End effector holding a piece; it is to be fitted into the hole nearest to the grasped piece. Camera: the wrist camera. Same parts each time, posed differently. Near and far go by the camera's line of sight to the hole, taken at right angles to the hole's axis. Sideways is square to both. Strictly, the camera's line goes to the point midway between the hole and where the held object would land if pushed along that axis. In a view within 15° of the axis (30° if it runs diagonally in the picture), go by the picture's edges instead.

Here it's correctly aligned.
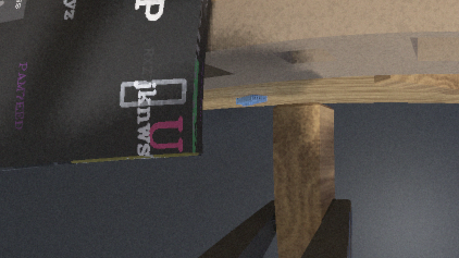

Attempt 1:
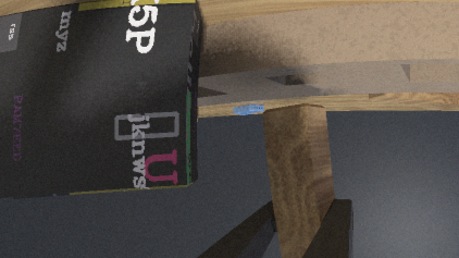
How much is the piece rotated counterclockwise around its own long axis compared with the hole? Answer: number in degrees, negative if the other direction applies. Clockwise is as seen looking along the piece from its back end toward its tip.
3.9
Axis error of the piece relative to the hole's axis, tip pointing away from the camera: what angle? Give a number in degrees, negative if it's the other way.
-1.4
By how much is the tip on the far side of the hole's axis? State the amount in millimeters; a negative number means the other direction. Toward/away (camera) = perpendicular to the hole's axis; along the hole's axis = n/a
-3
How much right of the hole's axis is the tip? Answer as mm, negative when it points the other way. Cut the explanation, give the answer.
-1
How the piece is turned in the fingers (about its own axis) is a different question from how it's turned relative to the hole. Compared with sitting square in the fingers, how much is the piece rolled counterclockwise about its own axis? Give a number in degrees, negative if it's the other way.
3.8
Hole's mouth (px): (298, 79)
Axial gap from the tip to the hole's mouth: 10 mm

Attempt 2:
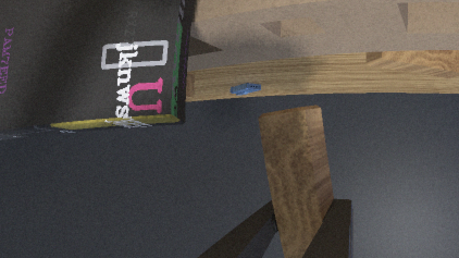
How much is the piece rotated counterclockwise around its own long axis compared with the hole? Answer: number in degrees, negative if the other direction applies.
0.0
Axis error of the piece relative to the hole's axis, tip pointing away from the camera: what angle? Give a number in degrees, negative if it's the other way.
-5.9
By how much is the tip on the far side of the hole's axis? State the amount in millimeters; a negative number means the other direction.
0
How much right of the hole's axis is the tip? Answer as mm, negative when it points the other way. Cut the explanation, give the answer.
0
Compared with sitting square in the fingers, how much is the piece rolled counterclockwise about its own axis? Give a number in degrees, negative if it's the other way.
-0.4
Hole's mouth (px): (293, 28)
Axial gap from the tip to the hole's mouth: 28 mm

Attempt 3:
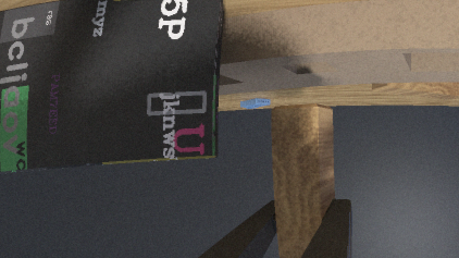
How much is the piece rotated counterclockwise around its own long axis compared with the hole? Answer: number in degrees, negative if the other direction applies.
0.0
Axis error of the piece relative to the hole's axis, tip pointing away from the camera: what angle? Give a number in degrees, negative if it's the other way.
-2.6
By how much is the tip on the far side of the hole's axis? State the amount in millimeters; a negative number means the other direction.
-17
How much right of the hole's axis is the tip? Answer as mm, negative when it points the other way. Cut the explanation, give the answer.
-2
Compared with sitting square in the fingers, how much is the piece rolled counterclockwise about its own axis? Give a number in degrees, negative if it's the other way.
0.0
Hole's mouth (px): (310, 68)
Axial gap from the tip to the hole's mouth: 17 mm
